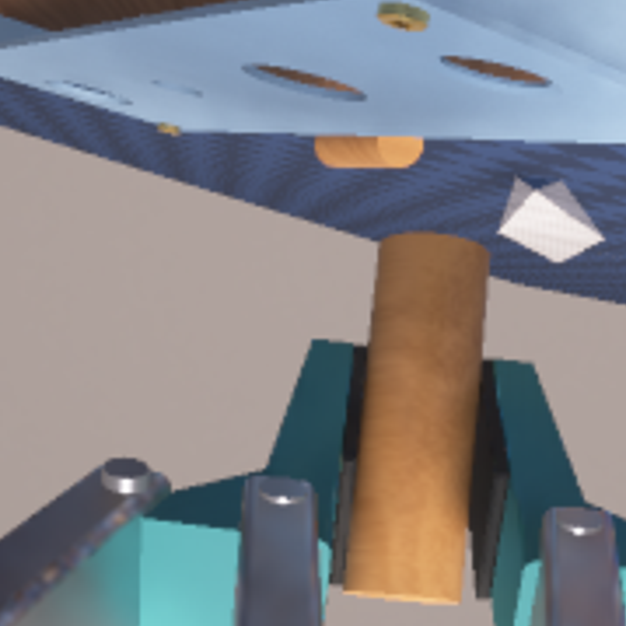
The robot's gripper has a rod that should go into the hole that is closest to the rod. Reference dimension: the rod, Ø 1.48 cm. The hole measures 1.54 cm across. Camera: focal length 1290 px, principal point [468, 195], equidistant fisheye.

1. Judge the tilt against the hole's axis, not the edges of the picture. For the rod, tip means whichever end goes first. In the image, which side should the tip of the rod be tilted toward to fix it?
Right
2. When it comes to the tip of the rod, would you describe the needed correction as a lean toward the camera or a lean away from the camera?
Toward
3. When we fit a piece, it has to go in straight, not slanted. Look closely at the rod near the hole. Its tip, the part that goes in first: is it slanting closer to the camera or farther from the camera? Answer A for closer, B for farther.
B
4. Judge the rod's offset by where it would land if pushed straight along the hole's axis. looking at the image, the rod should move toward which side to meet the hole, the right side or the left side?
the right side
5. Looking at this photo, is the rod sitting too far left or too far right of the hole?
It's sitting too far left.
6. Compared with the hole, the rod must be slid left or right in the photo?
Right
